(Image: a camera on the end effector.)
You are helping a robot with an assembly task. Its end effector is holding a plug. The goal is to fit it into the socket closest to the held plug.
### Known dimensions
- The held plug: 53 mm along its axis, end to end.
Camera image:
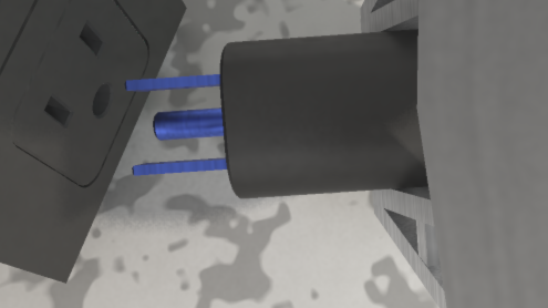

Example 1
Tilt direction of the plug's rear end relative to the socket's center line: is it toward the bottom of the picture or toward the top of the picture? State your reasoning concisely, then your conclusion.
Tip at (145, 127)
30 mm back along its center line: (332, 114)
If it were straight, that would be at (322, 181)
The difference has a component of 67.8 px toward the top of the picture
At about 6.37 px/mm, that's 67.8 / 6.37 = 10.6 mm
Its rear end leans asin(10.6 / 30) = 21° that way, so its tip points toward the bottom of the picture
So: Up
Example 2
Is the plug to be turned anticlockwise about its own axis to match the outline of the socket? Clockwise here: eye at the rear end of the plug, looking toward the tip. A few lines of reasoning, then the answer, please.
Across its tip, its midline runs from (141, 82) to (149, 171)
Matched to the socket, that would run from (146, 86) to (143, 169)
So it's rolled about 20° anticlockwise
So: No
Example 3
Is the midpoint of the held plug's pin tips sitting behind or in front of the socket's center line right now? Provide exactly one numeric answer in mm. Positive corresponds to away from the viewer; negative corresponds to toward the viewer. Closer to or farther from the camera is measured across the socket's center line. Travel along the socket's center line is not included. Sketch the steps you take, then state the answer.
Tip at (145, 127), socket at (89, 87)
Gap along the axis ≈ 11.6 mm
Pushed straight in, it lands at (79, 107)
Its miss has a component of 3.6 px toward the viewer
Scale that way ≈ 3.15 px/mm
Offset = 3.6 / 3.15 = 1.1 mm
So: -1.1
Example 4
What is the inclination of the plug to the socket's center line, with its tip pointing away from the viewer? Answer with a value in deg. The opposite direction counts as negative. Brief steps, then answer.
If it were straight, the plug would be seen about 66° from end-on
It's seen about 72° from end-on
Its rear end leans 72 - 66 = 6° away from the viewer, so its tip points toward the viewer
So: -6
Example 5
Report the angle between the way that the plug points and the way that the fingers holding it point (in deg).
72 degrees
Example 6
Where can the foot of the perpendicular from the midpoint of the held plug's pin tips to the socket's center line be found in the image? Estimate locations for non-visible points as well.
(154, 107)
